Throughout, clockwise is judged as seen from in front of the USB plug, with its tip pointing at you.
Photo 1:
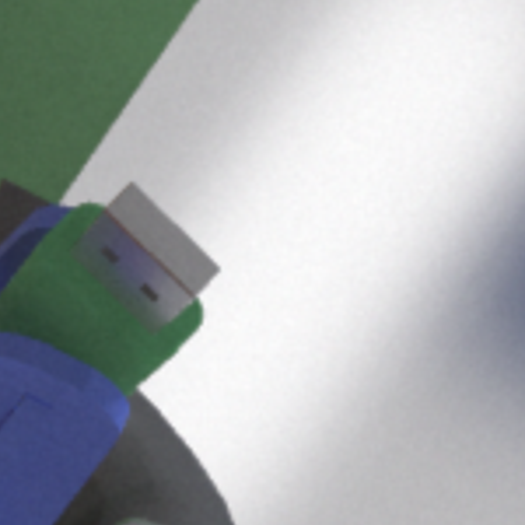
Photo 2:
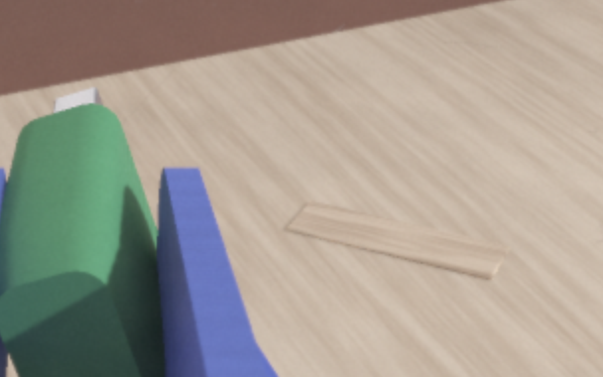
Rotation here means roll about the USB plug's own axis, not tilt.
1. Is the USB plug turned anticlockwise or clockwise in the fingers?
clockwise

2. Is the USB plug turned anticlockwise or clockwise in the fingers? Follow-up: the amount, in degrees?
clockwise, 18°

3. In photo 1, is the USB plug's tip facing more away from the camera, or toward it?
toward
